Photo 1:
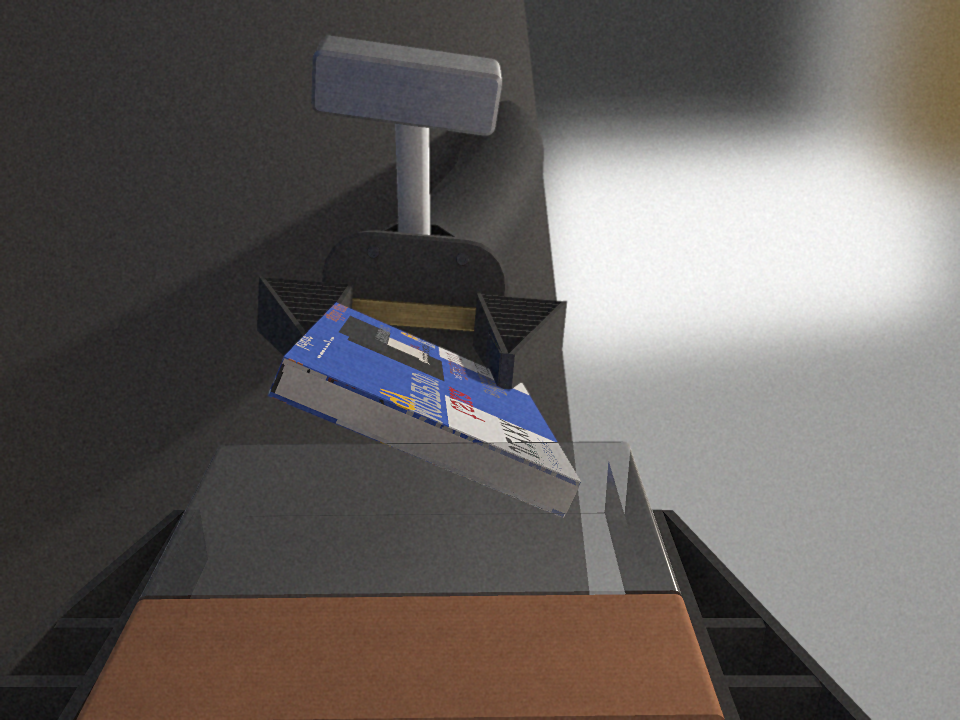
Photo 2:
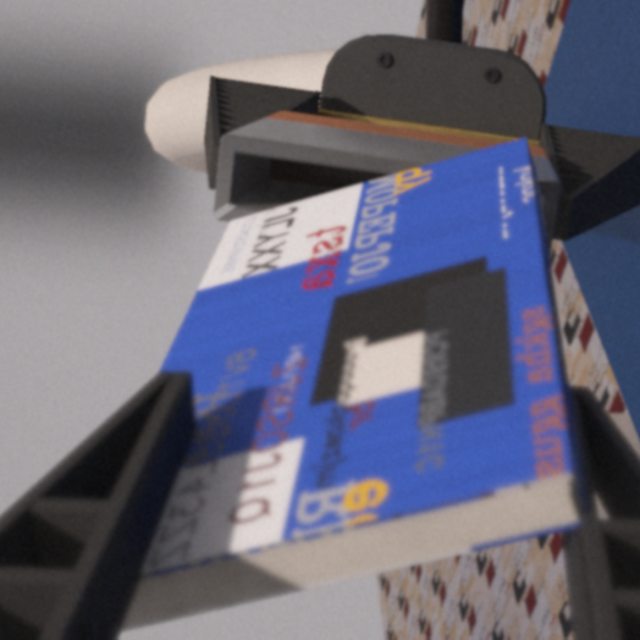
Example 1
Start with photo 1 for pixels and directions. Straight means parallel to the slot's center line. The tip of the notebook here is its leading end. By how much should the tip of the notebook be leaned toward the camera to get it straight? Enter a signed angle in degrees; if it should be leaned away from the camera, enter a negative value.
-15.3°
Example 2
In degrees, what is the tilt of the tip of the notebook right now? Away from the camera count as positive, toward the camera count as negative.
-15.3°
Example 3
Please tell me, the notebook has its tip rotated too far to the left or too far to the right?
Too far to the right.
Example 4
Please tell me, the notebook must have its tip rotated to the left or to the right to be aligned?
To the left.
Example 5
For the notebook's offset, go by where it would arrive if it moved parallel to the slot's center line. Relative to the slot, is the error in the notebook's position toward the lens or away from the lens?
Toward the lens
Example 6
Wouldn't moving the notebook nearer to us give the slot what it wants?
No
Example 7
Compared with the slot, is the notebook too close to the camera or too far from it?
Too close
